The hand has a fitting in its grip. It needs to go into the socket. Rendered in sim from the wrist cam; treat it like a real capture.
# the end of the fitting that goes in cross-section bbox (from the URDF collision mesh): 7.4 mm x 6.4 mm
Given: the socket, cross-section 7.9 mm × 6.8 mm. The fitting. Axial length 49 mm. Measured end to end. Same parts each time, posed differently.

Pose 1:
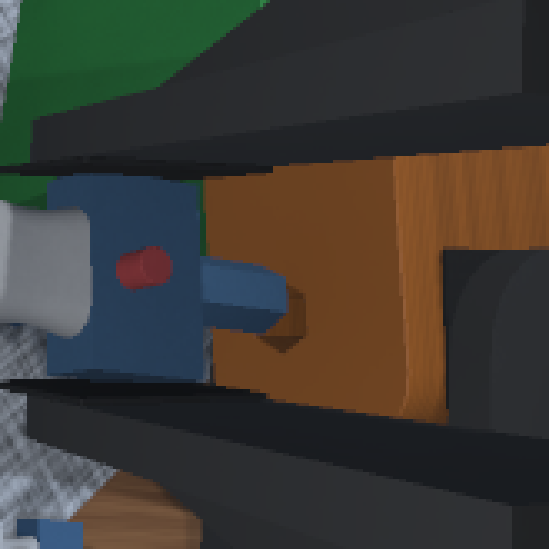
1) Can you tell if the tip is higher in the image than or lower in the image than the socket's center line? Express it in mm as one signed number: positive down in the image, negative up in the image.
-1.8
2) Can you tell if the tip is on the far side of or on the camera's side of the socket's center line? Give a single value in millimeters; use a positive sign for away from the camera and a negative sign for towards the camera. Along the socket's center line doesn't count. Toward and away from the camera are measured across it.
0.2
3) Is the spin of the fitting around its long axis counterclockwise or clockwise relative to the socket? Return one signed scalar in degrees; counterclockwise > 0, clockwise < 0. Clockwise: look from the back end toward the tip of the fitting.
5
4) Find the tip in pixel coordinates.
[263, 299]

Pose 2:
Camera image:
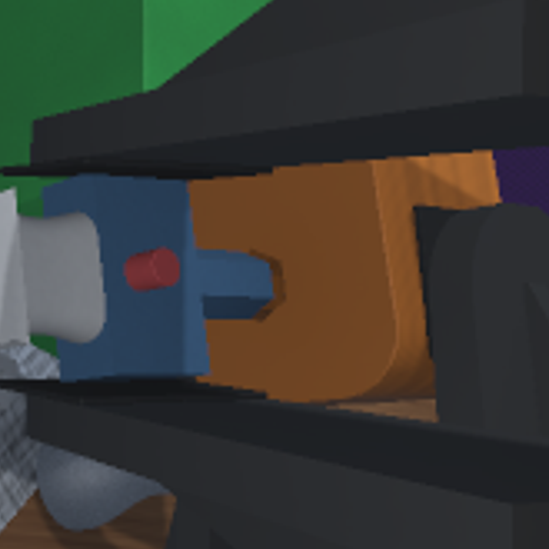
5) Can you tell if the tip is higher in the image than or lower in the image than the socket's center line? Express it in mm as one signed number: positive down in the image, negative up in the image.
0.0
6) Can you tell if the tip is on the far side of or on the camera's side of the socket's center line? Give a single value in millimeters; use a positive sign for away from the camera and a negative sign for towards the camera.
0.0
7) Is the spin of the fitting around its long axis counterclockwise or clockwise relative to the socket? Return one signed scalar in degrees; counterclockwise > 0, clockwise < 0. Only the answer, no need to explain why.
0
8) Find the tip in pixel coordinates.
[247, 285]

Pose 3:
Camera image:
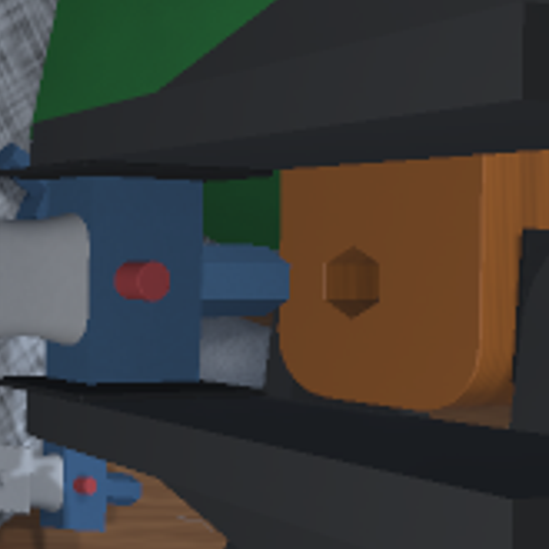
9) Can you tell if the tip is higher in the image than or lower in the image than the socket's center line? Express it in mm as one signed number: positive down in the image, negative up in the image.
0.0
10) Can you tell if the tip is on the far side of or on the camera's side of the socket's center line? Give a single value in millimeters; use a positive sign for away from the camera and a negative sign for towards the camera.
0.0
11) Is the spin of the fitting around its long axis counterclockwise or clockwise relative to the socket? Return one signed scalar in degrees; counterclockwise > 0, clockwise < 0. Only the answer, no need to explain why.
0
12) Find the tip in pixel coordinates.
[267, 281]

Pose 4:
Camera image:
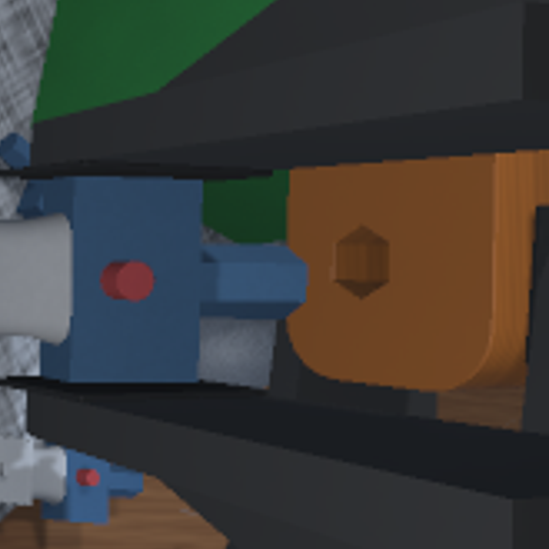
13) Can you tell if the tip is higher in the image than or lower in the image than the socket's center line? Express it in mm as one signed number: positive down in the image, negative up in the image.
2.2
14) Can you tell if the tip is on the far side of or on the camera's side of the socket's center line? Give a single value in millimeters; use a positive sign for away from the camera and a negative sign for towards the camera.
-2.0
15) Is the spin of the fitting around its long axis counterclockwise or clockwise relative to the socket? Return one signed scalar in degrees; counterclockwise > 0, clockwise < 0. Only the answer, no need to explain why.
0
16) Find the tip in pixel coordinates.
[287, 282]

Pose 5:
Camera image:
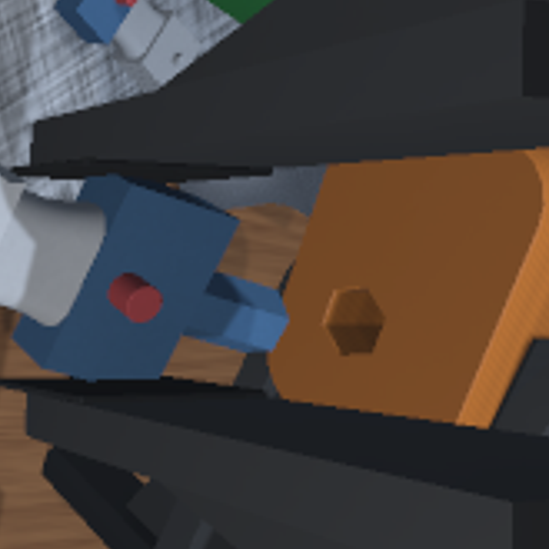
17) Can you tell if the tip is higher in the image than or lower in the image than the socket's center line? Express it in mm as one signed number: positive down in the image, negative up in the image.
0.0
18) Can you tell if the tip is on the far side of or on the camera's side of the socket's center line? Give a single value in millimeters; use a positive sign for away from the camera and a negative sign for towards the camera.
-0.1
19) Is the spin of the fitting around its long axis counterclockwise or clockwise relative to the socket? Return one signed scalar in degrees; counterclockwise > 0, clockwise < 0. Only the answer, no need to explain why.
0
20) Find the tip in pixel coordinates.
[262, 322]

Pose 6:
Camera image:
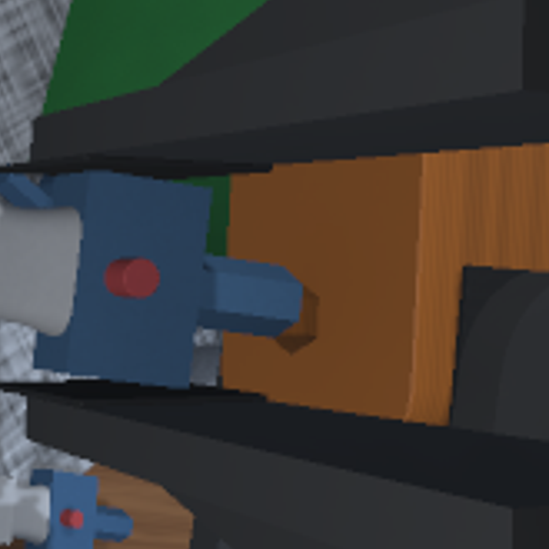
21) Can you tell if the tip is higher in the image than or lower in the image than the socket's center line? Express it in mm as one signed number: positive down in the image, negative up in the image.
-1.4
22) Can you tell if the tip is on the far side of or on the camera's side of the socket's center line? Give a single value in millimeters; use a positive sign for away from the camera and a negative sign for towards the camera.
-0.2
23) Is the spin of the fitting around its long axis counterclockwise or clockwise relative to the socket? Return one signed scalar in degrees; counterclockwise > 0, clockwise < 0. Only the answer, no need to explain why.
0
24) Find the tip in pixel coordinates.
[280, 302]

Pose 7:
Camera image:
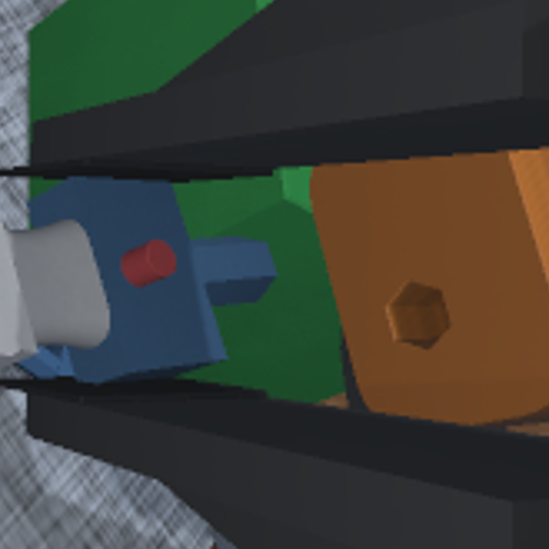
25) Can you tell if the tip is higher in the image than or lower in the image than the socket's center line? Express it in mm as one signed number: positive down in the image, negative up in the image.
-5.6
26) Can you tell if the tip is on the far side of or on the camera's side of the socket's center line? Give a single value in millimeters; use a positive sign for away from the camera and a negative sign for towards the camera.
2.5
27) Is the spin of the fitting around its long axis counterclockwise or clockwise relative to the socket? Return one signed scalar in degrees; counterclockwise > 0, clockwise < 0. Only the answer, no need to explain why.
2
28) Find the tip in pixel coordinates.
[249, 268]

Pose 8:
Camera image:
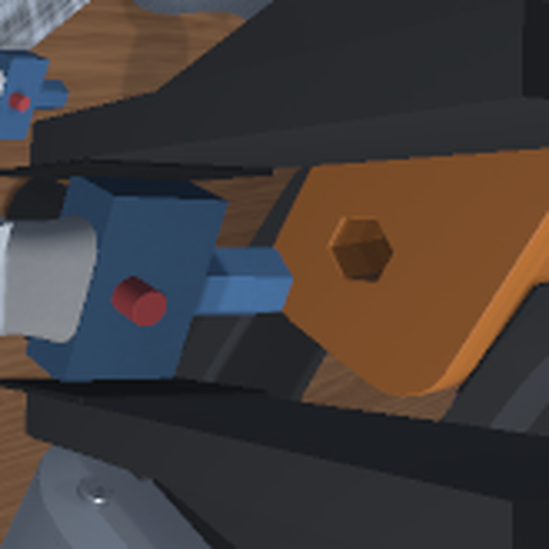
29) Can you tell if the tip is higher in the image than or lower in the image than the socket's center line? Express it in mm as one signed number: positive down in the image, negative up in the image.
1.8
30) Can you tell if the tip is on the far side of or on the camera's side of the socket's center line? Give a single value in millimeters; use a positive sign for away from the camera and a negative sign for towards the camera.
-2.0
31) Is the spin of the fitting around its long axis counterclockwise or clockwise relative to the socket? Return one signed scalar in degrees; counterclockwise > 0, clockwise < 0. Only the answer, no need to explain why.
12
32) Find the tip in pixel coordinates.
[267, 281]
